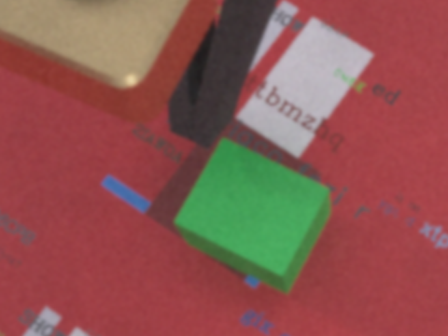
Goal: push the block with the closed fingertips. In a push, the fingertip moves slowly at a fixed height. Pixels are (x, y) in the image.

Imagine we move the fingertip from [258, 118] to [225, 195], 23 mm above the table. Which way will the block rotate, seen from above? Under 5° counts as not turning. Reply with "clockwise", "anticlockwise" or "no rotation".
anticlockwise
